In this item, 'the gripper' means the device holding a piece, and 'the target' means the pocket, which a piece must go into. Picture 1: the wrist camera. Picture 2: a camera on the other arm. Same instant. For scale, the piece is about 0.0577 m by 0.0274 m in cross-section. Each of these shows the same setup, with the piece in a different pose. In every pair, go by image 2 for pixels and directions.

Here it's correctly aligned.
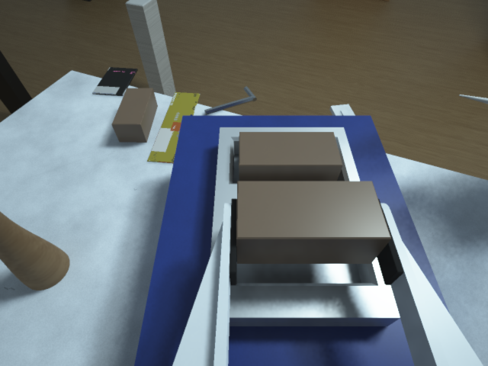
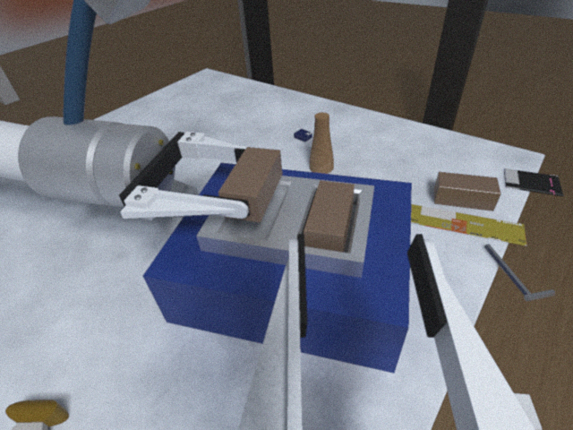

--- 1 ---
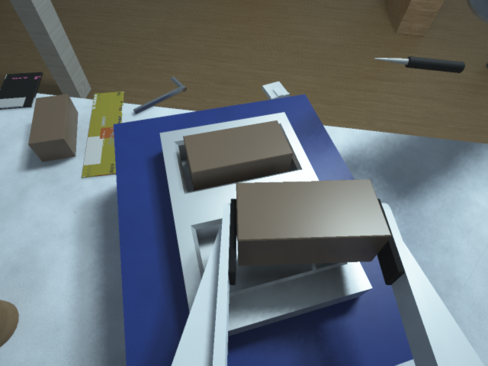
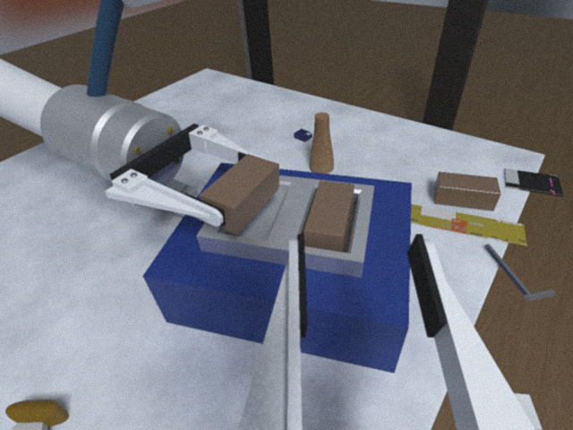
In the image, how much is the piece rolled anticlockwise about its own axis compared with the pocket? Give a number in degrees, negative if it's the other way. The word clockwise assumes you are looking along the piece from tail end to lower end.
-13.7
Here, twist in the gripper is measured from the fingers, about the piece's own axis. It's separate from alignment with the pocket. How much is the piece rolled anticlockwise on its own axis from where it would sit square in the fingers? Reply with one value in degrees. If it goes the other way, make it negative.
2.0
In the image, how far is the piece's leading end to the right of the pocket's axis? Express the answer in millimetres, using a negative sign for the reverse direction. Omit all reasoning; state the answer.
-10
